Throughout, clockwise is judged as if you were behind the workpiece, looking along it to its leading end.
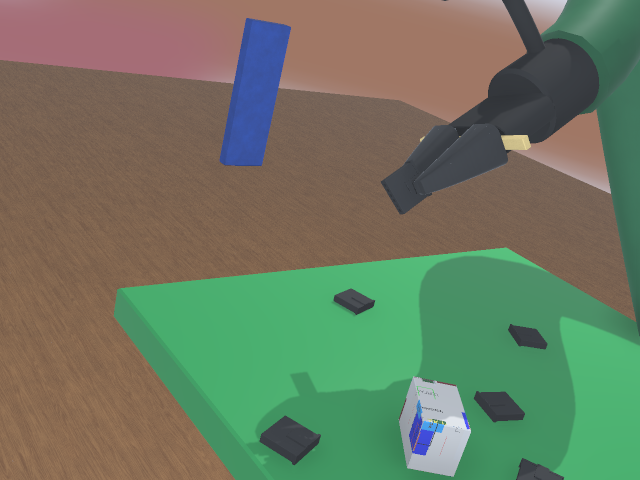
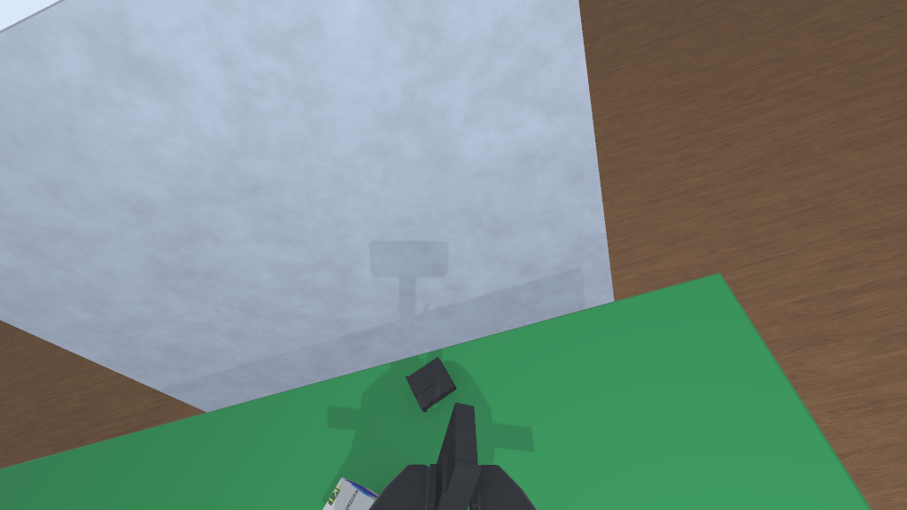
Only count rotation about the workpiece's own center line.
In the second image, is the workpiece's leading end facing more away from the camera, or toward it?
away

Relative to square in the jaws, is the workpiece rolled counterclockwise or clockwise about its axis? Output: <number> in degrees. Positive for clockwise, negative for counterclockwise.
14
